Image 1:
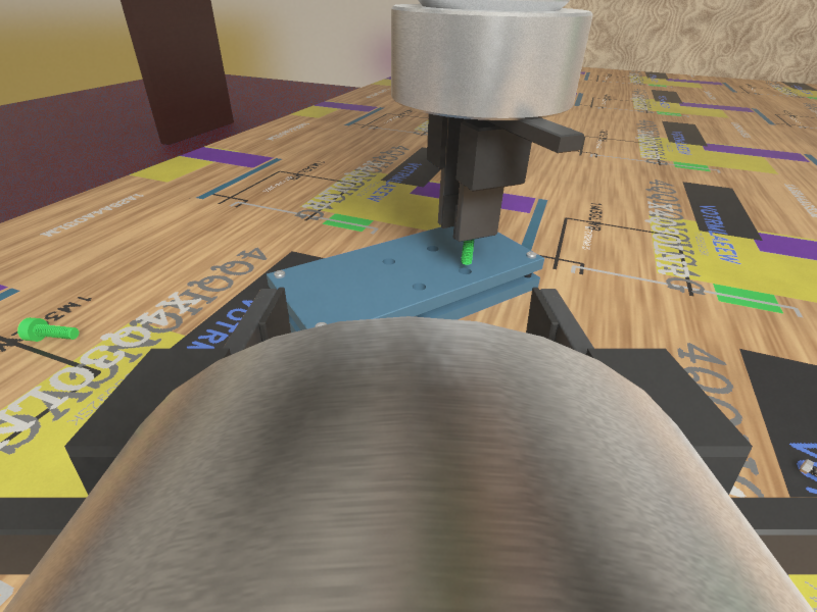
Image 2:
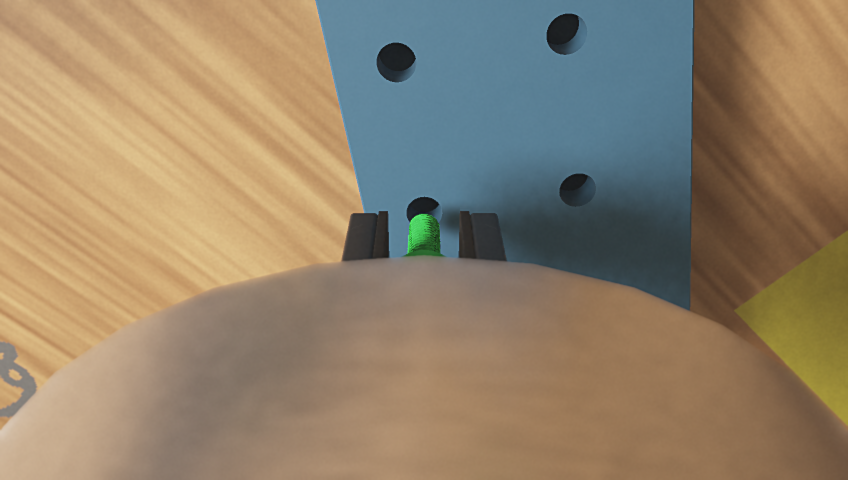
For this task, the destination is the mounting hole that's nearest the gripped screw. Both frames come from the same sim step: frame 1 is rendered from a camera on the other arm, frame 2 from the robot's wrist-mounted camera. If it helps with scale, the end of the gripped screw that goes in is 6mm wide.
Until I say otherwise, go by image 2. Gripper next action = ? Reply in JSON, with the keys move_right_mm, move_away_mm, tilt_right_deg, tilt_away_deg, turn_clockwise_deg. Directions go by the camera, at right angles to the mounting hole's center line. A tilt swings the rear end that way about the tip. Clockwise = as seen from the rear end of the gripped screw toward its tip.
{"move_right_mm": 0.0, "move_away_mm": -0.2, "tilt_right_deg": 0, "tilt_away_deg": 0, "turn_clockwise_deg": 0}
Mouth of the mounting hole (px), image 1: [465, 271]
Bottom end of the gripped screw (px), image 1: [466, 262]
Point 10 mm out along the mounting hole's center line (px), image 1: [466, 255]
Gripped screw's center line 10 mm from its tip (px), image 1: [468, 245]
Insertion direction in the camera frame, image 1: [-0.02, 0.82, 0.58]
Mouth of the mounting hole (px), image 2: [424, 213]
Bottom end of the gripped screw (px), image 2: [424, 227]
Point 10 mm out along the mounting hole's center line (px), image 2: [424, 236]
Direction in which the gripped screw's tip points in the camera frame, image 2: [0.00, -0.48, 0.88]
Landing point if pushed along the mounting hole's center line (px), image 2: [424, 213]
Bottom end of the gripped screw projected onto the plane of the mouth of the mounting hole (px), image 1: [465, 271]

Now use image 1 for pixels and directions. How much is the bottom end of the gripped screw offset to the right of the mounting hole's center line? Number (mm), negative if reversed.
0

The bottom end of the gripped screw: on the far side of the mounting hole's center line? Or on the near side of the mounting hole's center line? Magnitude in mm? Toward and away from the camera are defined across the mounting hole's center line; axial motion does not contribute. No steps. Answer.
0 mm
